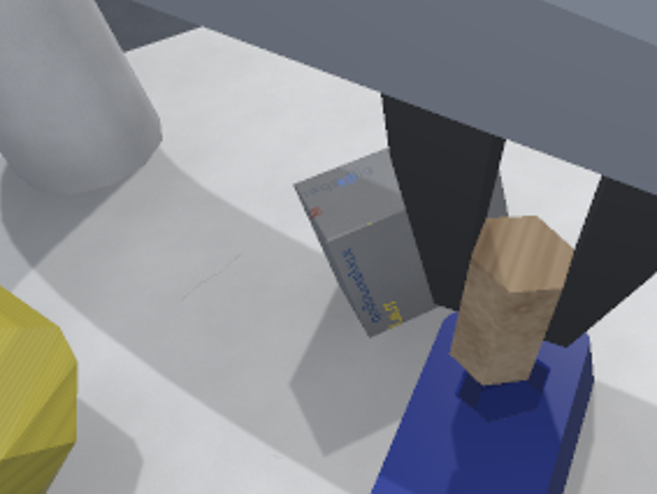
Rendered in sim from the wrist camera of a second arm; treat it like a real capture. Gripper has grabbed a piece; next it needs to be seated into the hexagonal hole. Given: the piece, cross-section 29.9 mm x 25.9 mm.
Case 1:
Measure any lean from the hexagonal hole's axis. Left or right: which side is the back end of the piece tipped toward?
Right
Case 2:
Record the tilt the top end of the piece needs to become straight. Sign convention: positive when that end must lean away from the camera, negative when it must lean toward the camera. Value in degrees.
8°
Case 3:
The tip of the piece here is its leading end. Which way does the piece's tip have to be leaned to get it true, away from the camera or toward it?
Toward
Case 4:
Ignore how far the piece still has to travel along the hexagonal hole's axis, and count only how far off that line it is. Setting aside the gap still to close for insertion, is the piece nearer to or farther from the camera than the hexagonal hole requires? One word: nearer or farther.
farther
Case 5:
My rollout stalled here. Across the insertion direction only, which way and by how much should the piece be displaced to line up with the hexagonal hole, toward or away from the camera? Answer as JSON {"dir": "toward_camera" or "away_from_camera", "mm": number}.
{"dir": "toward_camera", "mm": 4.9}
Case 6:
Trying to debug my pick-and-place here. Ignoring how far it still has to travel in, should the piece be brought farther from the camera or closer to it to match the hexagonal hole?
Closer
